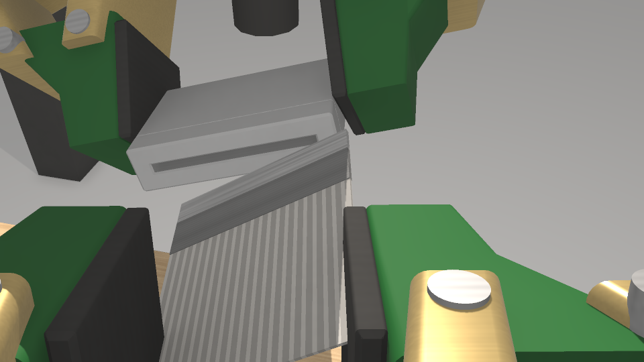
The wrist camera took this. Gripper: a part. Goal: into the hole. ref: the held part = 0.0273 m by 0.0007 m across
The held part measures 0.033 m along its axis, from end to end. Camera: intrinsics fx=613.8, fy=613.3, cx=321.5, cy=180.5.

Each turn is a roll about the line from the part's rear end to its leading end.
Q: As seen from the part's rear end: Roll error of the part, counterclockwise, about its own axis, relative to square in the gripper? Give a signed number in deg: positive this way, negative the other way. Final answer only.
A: 29
